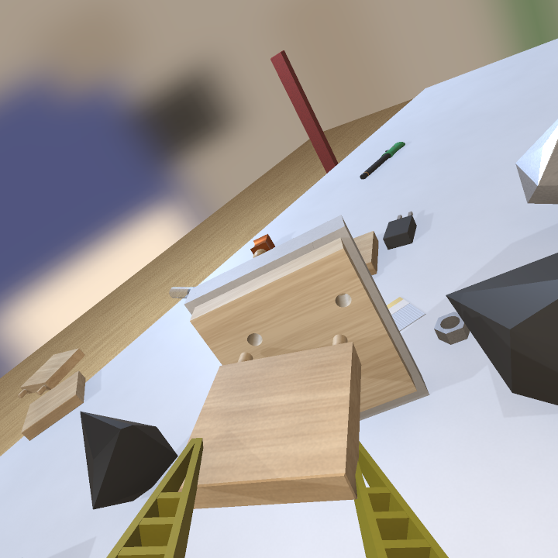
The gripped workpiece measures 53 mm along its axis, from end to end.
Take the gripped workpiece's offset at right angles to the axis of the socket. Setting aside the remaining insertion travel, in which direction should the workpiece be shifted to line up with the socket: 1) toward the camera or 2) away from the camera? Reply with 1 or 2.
1

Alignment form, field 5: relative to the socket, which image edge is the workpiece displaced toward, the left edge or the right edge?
Left edge

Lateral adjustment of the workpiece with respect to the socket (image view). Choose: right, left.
Right

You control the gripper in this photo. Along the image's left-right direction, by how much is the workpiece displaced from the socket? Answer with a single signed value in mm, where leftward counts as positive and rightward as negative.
+2.2 mm

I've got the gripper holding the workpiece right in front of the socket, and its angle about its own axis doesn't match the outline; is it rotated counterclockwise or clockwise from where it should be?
It's rotated 7° clockwise from where it should be.

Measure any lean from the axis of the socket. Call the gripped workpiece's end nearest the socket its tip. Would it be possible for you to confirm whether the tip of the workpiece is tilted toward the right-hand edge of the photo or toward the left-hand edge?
It is tilted toward the right-hand edge.

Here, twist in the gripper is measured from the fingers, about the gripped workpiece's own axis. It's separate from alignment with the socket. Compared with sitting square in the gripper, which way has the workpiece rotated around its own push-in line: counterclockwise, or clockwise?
It has rotated counterclockwise, by 21 degrees.

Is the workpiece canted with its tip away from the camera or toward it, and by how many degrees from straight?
Tip toward the camera, 5°

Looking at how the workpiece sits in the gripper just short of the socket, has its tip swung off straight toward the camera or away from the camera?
Its tip has swung 5° toward the camera.
